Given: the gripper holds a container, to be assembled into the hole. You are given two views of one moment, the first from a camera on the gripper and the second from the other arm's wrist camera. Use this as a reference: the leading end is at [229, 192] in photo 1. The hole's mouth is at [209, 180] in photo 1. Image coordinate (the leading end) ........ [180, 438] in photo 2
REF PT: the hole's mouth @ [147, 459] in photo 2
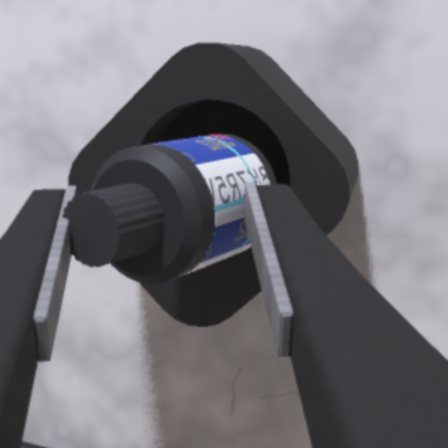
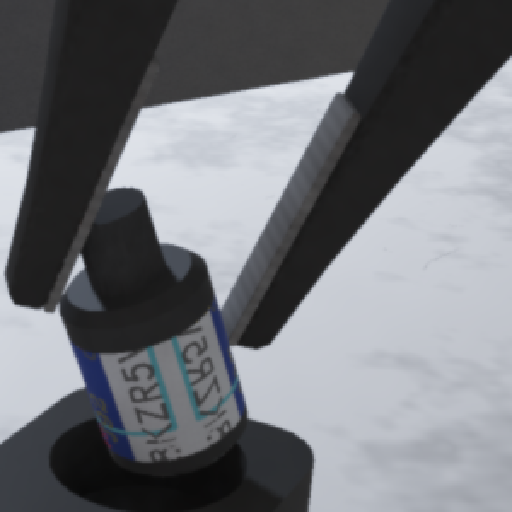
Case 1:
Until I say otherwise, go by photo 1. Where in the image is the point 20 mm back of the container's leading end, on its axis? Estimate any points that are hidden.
[173, 207]

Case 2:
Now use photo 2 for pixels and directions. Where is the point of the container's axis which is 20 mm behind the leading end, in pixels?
[148, 338]

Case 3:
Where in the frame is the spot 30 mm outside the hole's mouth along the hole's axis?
[155, 294]

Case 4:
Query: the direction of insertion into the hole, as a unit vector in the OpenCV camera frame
[0.00, 0.88, 0.48]

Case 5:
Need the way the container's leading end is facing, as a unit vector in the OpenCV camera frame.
[0.30, 0.80, 0.51]

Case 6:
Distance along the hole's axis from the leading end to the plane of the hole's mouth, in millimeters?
4.3 mm

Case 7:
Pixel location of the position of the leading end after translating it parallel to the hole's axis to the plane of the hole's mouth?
[179, 460]

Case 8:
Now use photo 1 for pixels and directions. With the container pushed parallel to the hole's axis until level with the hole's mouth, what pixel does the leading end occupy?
[233, 189]

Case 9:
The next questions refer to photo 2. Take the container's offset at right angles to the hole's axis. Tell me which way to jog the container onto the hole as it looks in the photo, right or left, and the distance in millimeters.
Left, 5.3 millimeters

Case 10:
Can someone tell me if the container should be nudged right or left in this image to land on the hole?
It should be nudged left.

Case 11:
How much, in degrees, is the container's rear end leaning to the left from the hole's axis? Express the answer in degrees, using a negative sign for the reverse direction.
17

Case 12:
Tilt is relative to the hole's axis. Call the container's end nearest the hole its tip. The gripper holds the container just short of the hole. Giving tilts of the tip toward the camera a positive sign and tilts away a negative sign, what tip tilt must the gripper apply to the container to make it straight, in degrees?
+6°

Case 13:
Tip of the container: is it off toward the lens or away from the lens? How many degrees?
Away from the lens, 6°
